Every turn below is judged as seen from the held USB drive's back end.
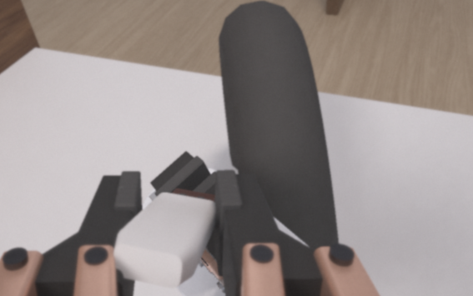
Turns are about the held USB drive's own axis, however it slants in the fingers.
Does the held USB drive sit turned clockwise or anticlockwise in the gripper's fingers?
Clockwise
